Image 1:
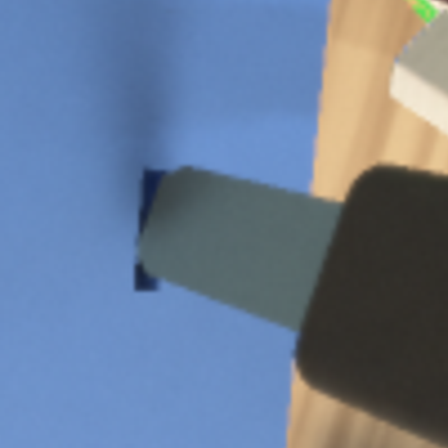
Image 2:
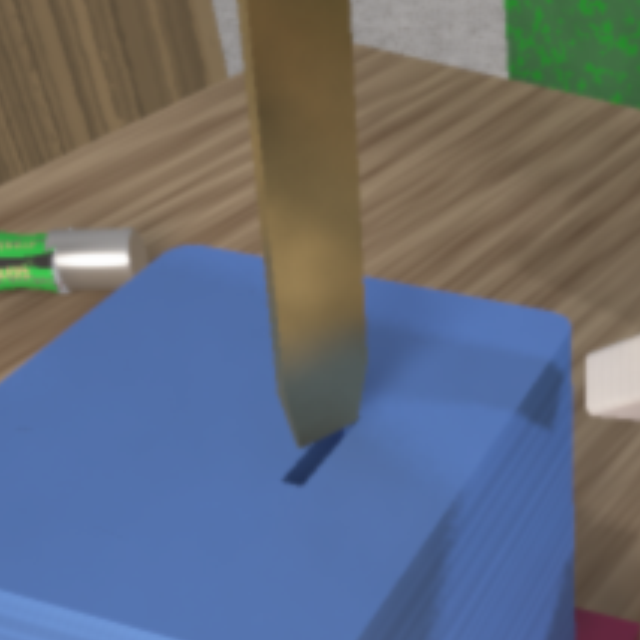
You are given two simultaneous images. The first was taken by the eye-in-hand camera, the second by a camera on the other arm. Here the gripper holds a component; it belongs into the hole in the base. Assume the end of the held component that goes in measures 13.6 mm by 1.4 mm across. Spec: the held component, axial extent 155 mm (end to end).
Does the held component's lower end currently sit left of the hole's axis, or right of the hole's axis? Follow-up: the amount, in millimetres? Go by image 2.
Right, 1.1 mm
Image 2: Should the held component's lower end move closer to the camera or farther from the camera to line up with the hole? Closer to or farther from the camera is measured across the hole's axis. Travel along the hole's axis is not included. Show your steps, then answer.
Image 2: tip at (328, 433), hole at (322, 448)
Image 1: tip at (151, 215), hole at (150, 231)
Let g be the gap along the axis, d the offset away from image 2's camera, and s the offset to the right in image 2
s ≈ 1.1 mm
In image 2 it looks 1.7 mm out along the axis: 0.81 g + 0.58 d = 1.7
In image 1 it looks -1.2 mm out along the axis: 0.33 g - 0.91 d + 0.27 s = -1.2
Solving: g = 0.7 mm, d = 1.9 mm
Final answer: Closer
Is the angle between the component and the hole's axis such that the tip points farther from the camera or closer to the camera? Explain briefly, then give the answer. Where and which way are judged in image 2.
Tip at (328, 433)
30 mm back along its center line: (310, 196)
If it were straight, that would be at (284, 207)
The difference has a component of 10.0 px farther from the camera
At about 4.11 px/mm, that's 10.0 / 4.11 = 2.4 mm
Its rear end leans asin(2.4 / 30) = 5° that way, so its tip points closer to the camera
Final answer: Closer
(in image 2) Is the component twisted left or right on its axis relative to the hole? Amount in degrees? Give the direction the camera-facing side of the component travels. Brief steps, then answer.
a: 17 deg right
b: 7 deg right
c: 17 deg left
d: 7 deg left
Across its tip, its midline runs from (298, 448) to (355, 419)
Matched to the hole, that would run from (308, 451) to (346, 416)
So it's rolled about 17° left
Final answer: c
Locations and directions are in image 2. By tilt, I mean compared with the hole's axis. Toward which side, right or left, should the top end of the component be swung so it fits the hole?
left
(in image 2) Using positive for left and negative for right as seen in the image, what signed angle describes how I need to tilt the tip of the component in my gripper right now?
-6°
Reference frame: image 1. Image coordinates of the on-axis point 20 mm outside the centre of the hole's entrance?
(194, 269)
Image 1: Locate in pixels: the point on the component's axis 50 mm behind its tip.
(297, 260)
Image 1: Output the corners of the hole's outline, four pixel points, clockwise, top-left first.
(143, 168), (167, 170), (157, 292), (133, 291)
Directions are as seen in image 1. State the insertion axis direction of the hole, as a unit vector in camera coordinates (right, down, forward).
[-0.46, -0.29, 0.84]
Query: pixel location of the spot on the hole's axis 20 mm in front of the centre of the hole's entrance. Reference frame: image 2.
(293, 306)
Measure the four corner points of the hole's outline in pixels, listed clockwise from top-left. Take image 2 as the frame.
(340, 412), (361, 417), (302, 486), (280, 481)
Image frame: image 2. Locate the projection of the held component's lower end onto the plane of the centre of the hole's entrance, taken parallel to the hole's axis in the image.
(328, 438)
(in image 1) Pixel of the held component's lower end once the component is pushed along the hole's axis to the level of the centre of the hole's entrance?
(150, 213)
